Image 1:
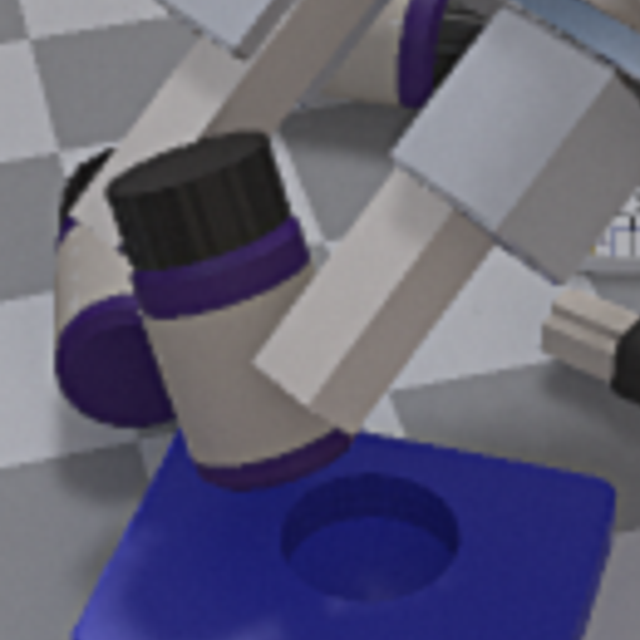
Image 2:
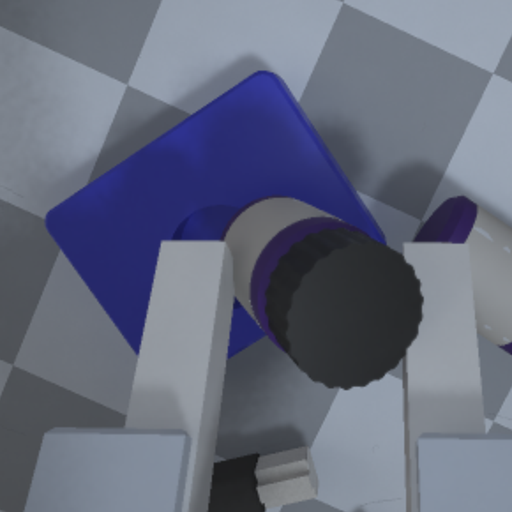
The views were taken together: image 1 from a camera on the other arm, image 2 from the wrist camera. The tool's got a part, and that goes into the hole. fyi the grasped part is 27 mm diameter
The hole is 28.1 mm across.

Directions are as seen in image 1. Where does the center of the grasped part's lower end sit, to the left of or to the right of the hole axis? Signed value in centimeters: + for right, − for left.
-1.28
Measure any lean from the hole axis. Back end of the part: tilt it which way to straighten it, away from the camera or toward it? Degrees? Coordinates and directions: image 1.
Toward the camera, 22°
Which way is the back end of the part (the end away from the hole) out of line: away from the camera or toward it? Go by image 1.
Away from the camera
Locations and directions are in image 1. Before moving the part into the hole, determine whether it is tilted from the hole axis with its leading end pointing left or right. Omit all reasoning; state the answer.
right
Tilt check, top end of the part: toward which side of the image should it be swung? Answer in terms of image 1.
Right
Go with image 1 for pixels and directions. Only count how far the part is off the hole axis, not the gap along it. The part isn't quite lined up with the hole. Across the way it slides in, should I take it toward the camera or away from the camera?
toward
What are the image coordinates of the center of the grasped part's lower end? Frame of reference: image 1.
(284, 456)
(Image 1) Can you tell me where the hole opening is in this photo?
(369, 536)
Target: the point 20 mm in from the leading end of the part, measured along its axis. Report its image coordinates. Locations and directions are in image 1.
(244, 339)
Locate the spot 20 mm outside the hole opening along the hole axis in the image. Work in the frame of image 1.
(367, 441)
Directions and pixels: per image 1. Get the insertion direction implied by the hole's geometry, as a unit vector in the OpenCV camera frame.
[-0.06, 0.71, 0.70]
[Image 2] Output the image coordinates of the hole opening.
(222, 258)
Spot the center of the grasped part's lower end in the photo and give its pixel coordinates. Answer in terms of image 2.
(271, 249)
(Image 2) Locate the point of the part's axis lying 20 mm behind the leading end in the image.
(299, 270)
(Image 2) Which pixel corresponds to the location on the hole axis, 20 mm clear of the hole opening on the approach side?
(201, 280)
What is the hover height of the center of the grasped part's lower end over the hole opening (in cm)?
0.98
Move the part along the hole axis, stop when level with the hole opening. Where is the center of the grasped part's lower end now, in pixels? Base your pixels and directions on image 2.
(277, 239)
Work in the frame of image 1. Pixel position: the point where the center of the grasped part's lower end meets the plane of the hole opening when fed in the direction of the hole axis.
(286, 501)
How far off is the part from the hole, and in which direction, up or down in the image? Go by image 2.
4.9 mm up
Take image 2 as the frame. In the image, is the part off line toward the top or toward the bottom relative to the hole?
Toward the top
